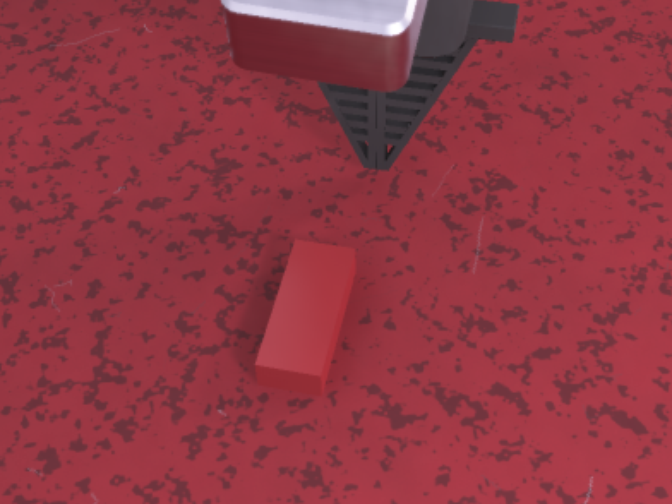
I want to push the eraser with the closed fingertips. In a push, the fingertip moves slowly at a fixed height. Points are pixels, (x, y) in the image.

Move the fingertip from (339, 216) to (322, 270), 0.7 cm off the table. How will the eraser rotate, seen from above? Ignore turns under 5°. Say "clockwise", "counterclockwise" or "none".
none
